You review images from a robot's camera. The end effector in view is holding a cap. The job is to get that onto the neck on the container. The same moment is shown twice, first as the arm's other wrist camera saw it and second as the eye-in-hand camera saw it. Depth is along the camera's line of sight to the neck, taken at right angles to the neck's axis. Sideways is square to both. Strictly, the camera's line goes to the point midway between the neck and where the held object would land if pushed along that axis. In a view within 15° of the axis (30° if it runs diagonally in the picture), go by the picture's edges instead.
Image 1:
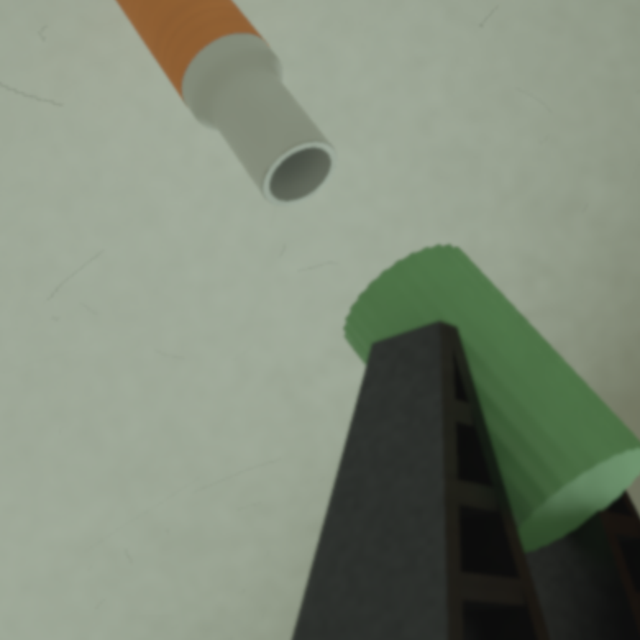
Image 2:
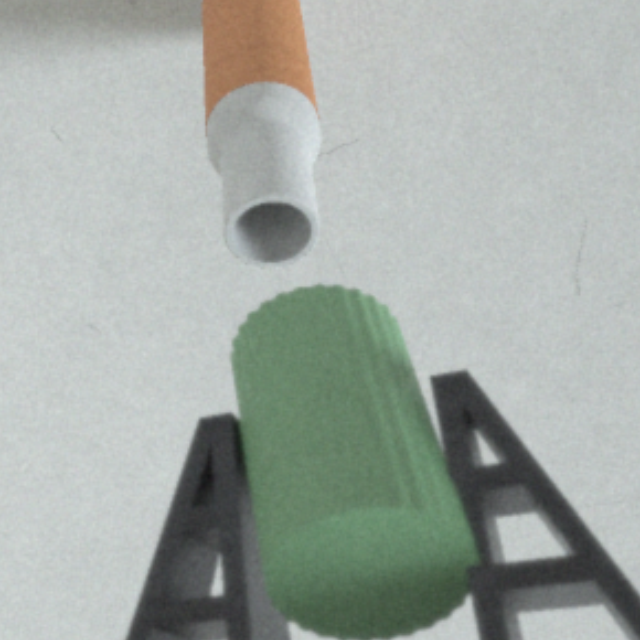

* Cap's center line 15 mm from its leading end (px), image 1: (488, 396)
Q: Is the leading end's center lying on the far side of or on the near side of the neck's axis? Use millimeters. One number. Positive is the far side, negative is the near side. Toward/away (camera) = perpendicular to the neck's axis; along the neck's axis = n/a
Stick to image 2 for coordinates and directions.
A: -0.8
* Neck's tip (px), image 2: (271, 232)
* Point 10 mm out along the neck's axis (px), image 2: (276, 288)
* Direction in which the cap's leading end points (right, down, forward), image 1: [-0.44, -0.67, 0.60]
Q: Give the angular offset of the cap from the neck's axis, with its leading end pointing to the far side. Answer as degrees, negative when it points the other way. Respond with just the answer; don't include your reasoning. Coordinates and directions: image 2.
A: 2.5
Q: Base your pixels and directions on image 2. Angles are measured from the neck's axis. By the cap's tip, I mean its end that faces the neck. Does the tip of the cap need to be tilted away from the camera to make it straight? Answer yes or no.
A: no
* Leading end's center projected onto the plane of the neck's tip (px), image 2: (299, 223)
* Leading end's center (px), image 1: (404, 297)
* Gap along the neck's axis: 21.4 mm
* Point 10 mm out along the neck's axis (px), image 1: (338, 226)
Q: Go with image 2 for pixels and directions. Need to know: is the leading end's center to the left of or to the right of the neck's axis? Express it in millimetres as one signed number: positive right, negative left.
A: 3.1
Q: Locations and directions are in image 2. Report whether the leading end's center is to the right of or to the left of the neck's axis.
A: Right
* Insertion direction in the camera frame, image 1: [-0.36, -0.67, 0.64]
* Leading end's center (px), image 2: (315, 351)
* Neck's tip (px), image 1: (300, 174)
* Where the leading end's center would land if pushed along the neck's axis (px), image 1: (317, 180)
